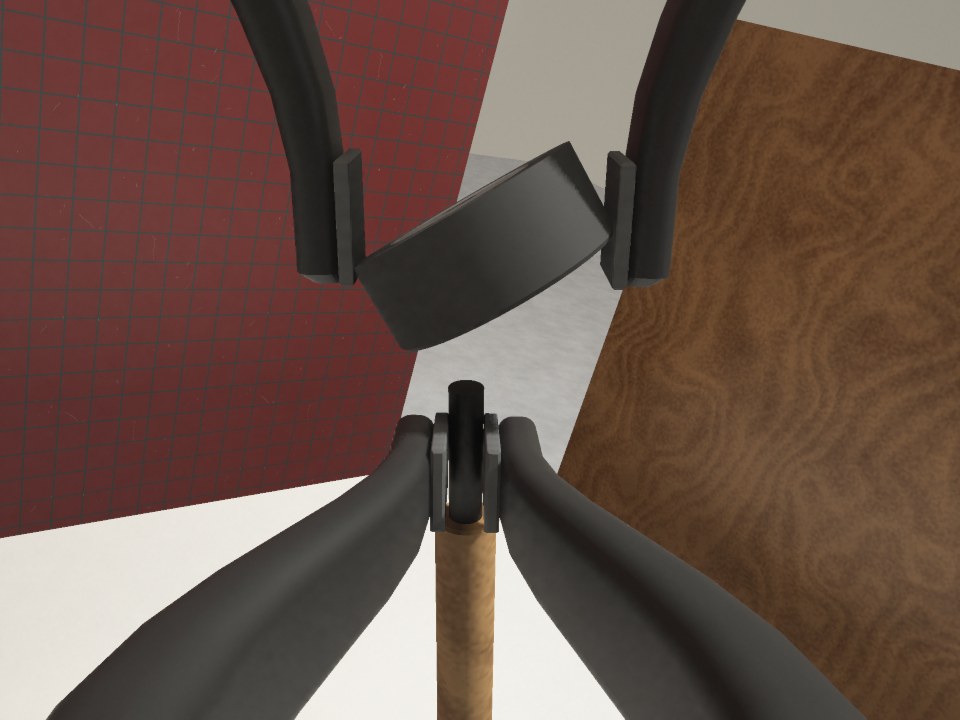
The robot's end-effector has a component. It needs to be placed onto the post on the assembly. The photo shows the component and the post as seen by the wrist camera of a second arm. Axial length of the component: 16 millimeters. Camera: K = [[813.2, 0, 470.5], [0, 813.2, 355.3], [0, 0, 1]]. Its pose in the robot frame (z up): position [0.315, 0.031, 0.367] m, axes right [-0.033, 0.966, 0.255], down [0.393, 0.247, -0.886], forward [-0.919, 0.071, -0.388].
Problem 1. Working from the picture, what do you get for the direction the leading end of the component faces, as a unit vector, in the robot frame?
[0.14, 0.70, -0.70]

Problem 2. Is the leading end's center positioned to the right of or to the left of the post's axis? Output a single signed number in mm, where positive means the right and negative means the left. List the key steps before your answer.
Leading end at (506, 289), post at (466, 387)
Gap along the axis ≈ 19.2 mm
Pushed straight on, it lands at (504, 391)
Its miss has a component of 38.2 px to the right
Scale that way ≈ 5.56 px/mm
Offset = 38.2 / 5.56 = 6.9 mm
So: +6.9

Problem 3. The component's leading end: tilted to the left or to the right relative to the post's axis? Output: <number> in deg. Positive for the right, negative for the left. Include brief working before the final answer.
Leading end at (506, 289)
10 mm back along its center line: (477, 237)
If it were straight, that would be at (508, 231)
The difference has a component of 30.4 px to the left
At about 6.02 px/mm, that's 30.4 / 6.02 = 5.0 mm
Its back end leans asin(5.0 / 10) = 30° that way, so its leading end points to the right
So: +30

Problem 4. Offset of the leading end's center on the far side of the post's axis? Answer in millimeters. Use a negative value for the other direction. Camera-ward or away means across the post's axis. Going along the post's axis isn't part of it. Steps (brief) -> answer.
Leading end at (506, 289), post at (466, 387)
Gap along the axis ≈ 19.2 mm
Pushed straight on, it lands at (504, 391)
Its miss has a component of 3.4 px nearer to the camera
Scale that way ≈ 2.38 px/mm
Offset = 3.4 / 2.38 = 1.4 mm
So: -1.4

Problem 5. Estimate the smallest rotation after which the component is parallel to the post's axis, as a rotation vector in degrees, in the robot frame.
[-31, 8, 2]

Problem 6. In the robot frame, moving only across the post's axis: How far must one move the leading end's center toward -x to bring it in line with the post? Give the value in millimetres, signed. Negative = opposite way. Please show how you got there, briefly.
Move to the right ≈ -6.9 mm, along [-0.01, 0.97, 0.25]
Move further from the camera ≈ 1.4 mm, along [-1.00, -0.01, -0.01]
x: -6.9 × -0.01 + 1.4 × -1.0 = -1.3 mm
So: +1.3

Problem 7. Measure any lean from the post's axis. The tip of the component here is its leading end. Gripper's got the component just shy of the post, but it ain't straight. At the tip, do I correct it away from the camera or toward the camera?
Away

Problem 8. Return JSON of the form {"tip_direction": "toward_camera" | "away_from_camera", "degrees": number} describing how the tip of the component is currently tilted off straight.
{"tip_direction": "toward_camera", "degrees": 9}
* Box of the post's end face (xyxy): [448, 379, 484, 395]
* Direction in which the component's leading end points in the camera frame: [0.50, 0.85, 0.20]
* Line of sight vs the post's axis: 65°
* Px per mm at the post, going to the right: 5.5
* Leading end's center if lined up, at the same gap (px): (466, 286)
